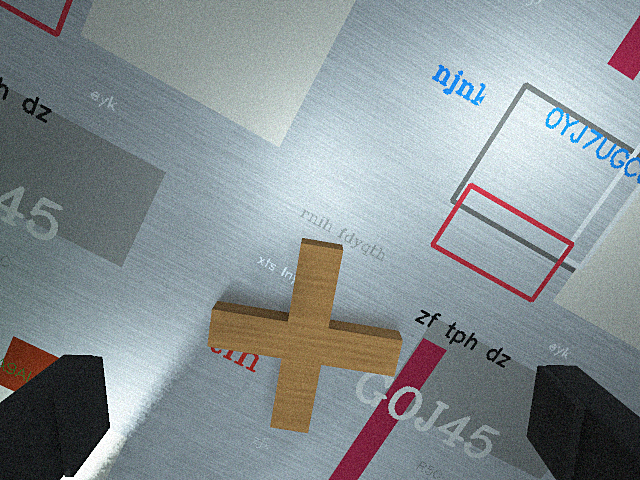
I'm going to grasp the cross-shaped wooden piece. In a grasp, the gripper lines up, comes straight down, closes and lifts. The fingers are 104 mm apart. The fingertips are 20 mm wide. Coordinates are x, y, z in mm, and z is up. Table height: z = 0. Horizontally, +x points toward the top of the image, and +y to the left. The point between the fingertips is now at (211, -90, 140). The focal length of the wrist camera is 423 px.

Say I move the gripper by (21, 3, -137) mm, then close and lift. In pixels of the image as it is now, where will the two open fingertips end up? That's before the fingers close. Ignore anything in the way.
(221, 212) and (411, 216)

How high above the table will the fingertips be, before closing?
4 mm

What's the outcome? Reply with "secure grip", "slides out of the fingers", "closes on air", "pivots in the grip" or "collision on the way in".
closes on air
